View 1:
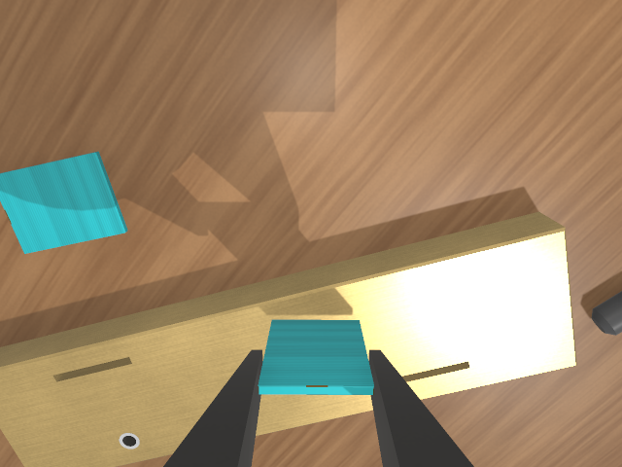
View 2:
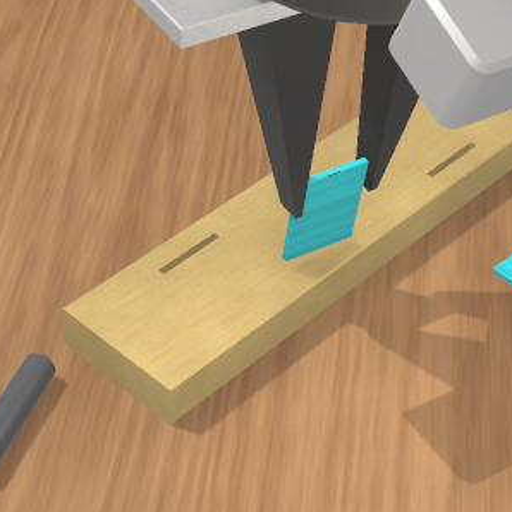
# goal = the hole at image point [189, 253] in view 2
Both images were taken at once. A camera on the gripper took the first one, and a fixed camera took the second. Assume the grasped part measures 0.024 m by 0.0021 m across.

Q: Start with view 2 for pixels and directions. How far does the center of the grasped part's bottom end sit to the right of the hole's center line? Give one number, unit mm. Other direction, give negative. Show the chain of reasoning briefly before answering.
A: Leading end at (316, 247), hole at (189, 253)
Gap along the axis ≈ 3.2 mm
Pushed straight in, it lands at (315, 255)
Its miss has a component of 126.1 px to the right
Scale that way ≈ 3.3 px/mm
Offset = 126.1 / 3.3 = 38.2 mm
Answer: 38.2

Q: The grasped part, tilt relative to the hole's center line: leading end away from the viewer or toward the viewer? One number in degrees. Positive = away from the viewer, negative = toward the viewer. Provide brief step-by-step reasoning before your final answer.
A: If it were straight, the grasped part would be seen about 48° from end-on
It's seen about 44° from end-on
Its back end leans 48 - 44 = 4° toward the viewer, so its leading end points away from the viewer
Answer: 4

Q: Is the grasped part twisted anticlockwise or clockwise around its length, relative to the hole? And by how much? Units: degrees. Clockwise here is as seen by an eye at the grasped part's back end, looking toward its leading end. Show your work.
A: Across its leading end, its midline runs from (283, 259) to (349, 235)
Matched to the hole, that would run from (290, 266) to (342, 228)
So it's rolled about 15° clockwise
Answer: Clockwise, 15°

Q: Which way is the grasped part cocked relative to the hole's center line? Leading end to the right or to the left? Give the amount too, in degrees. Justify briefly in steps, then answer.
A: Leading end at (316, 247)
30 mm back along its center line: (331, 176)
If it were straight, that would be at (326, 171)
The difference has a component of 5.6 px to the right
At about 3.47 px/mm, that's 5.6 / 3.47 = 1.6 mm
Its back end leans asin(1.6 / 30) = 3° that way, so its leading end points to the left
Answer: Left, 3°

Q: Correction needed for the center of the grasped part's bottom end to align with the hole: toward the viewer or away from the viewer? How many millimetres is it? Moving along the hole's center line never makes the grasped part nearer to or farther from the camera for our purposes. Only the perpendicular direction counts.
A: Toward, 3.7 mm

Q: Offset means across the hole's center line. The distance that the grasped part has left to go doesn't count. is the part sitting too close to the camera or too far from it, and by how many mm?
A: too far from the camera, 3.7 mm
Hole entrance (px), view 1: (428, 373)
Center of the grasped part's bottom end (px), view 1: (315, 323)
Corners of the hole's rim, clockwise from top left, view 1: (387, 379), (468, 361), (469, 368), (388, 386)
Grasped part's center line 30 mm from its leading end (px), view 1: (316, 385)
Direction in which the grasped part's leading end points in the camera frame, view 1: [0.01, -0.26, 0.97]
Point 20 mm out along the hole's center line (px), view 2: (191, 203)
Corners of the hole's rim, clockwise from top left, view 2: (158, 270), (214, 232), (220, 236), (163, 274)
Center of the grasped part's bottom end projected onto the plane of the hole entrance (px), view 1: (315, 317)

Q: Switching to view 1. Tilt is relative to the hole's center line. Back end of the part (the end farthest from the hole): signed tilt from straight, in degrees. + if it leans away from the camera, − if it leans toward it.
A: -5°

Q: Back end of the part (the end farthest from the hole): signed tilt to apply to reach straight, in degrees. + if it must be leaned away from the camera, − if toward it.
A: 5°
